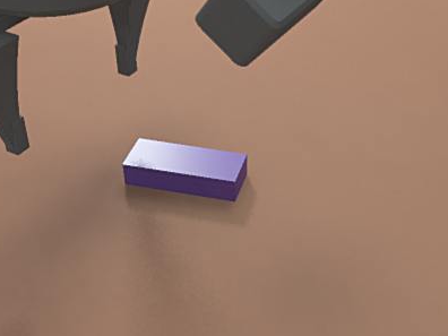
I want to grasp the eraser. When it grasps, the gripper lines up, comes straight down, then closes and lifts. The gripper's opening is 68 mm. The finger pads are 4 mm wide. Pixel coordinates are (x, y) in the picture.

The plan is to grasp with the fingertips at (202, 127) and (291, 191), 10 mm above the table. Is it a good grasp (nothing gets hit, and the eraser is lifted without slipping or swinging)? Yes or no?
No
